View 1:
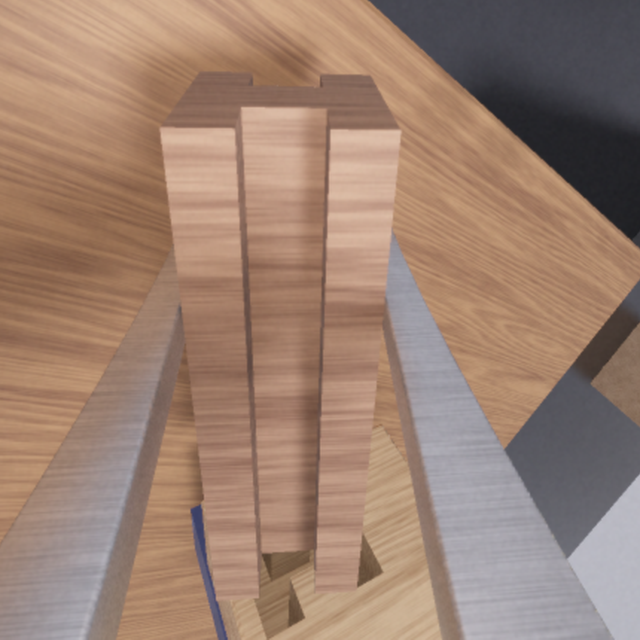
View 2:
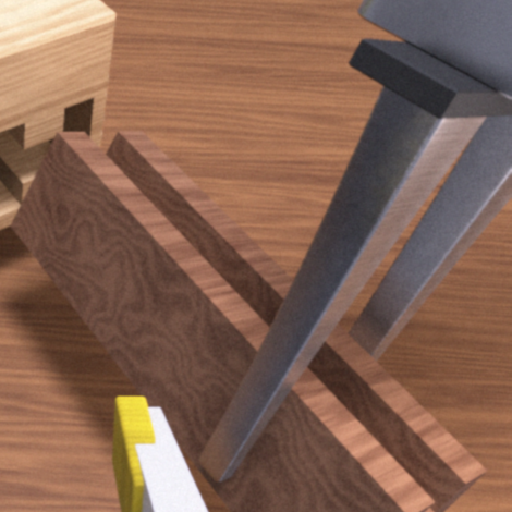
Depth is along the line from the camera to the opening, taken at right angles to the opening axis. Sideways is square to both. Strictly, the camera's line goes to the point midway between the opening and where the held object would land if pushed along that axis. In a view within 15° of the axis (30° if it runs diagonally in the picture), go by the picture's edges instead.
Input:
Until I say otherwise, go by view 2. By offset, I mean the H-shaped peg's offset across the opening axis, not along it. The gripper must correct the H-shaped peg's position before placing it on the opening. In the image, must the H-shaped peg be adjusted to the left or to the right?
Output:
To the left
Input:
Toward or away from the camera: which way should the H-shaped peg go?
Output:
Toward the camera
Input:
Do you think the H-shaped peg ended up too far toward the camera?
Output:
No
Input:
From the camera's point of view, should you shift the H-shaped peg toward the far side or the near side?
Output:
The near side
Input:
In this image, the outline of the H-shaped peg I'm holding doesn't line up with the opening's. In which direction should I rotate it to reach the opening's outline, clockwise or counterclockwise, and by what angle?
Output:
Counterclockwise, 23°.
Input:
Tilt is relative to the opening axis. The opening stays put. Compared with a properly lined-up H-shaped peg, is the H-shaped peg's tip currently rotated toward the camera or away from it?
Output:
The tip is rotated 2° toward the camera.
